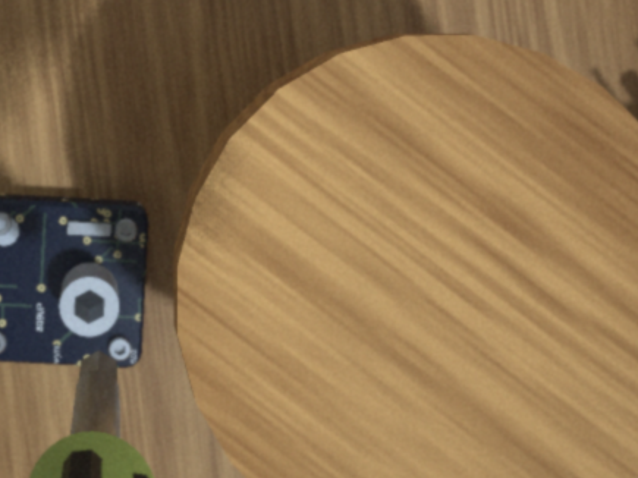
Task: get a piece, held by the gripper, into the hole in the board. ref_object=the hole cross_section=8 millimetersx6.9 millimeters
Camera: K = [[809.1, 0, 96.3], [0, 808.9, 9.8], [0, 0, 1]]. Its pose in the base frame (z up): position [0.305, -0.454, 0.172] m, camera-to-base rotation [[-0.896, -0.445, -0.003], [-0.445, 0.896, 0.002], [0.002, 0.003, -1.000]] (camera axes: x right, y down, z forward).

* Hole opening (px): (89, 306)
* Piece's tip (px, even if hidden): (98, 370)
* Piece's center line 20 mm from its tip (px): (96, 418)
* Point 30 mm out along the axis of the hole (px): (88, 364)
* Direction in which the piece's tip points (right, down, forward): [0.02, 0.06, 1.00]
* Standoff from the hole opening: 34 mm
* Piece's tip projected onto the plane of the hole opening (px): (98, 303)
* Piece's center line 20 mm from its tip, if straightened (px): (99, 426)

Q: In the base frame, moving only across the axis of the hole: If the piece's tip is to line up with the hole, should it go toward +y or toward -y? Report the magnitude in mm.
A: 1 mm +y

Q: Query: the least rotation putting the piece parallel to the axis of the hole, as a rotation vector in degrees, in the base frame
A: [-3, -3, 0]

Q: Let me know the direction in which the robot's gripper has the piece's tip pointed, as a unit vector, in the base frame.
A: [-0.05, 0.05, -1.00]

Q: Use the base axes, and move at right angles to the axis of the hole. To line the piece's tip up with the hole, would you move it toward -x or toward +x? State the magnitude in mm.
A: 2 mm +x

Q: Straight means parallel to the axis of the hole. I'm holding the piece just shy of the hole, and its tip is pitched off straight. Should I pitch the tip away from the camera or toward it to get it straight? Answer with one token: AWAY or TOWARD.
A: TOWARD

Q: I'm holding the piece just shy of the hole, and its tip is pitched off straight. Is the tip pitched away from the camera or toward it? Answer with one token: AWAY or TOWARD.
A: AWAY

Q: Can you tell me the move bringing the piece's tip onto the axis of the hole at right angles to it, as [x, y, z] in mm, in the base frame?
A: [1.5, 1.5, 0.0]

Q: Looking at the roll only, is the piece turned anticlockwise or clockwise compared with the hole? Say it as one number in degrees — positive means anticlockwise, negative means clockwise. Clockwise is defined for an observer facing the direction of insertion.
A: 2

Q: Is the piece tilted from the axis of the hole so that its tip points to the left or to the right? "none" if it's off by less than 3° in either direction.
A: none

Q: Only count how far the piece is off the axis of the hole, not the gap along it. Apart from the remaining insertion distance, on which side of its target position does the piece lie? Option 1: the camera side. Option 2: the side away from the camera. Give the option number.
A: 1

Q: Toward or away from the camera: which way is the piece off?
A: Toward the camera
